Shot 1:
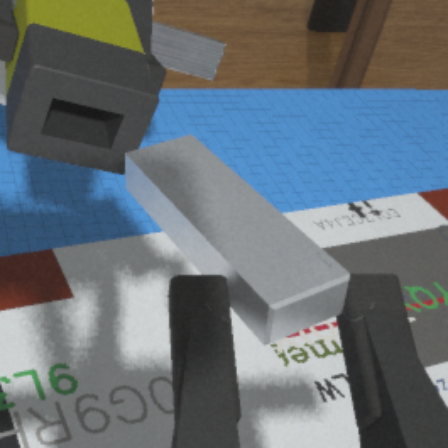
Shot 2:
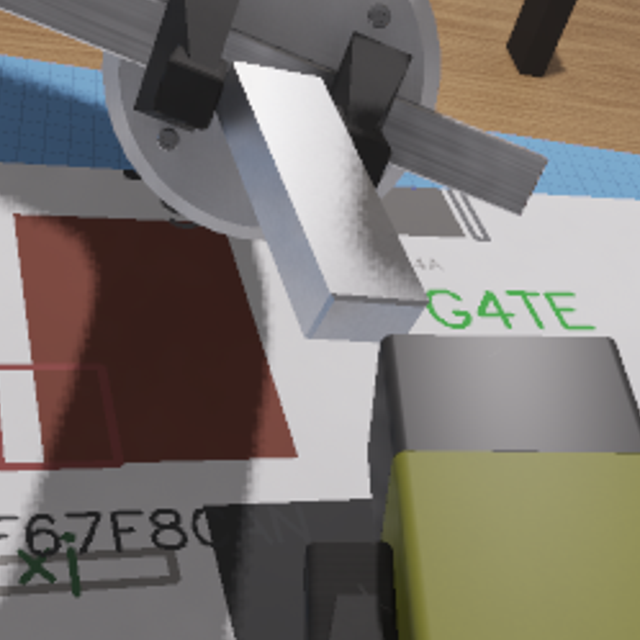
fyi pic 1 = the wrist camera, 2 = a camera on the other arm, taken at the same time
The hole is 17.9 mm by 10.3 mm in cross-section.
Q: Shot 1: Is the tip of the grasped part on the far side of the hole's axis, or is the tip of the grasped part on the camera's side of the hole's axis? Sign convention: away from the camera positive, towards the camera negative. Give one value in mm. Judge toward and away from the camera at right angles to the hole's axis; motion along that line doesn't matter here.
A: 5.3
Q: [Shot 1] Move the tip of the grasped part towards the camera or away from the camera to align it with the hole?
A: Towards
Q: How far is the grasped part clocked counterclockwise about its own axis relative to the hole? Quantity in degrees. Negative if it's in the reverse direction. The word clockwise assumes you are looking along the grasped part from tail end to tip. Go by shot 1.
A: 20.4
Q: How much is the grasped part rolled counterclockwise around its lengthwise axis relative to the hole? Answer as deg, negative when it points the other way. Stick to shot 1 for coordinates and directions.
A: 20.4
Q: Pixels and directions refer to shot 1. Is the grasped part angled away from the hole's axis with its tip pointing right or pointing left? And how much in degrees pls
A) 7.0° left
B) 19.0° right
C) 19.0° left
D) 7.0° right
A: C
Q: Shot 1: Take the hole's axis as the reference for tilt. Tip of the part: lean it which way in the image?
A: Right
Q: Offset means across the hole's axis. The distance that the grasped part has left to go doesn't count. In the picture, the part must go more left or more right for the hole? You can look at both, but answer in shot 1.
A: More left
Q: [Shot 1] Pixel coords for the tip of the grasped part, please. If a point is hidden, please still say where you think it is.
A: [157, 159]
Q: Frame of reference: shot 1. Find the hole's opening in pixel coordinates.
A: [82, 124]
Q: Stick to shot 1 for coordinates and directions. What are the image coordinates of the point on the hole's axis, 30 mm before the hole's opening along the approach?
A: [95, 204]
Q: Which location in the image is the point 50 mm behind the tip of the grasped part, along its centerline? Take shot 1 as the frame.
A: [290, 292]
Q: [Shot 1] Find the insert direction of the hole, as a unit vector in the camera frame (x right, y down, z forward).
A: [-0.13, -0.63, 0.76]
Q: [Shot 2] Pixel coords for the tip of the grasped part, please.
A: [368, 323]
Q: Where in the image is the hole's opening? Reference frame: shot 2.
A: [485, 400]
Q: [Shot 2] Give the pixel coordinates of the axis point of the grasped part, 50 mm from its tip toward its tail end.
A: [274, 109]
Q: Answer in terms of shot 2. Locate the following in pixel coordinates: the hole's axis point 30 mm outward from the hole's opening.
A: [459, 272]
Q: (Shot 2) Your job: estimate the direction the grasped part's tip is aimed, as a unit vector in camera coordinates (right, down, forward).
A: [0.28, 0.79, -0.54]
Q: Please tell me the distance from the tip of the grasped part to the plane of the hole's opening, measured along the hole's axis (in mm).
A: 13.0 mm
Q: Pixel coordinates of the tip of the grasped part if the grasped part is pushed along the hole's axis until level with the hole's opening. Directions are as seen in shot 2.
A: [374, 382]
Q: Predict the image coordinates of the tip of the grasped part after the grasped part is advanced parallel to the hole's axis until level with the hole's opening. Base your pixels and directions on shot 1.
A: [148, 128]
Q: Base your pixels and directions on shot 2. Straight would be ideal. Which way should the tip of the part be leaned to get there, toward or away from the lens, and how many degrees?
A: Toward the lens, 13.7°
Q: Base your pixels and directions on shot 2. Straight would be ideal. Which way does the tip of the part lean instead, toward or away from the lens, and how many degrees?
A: Away from the lens, 13.7°
